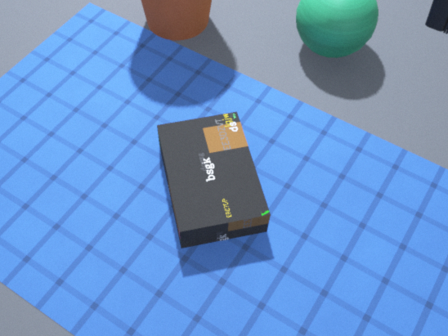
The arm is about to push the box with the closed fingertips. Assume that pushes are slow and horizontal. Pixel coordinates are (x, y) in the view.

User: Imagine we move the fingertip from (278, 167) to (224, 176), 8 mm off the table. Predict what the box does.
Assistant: It slides along with almost no turn.

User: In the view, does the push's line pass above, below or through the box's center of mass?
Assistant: Through it

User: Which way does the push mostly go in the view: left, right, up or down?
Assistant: left
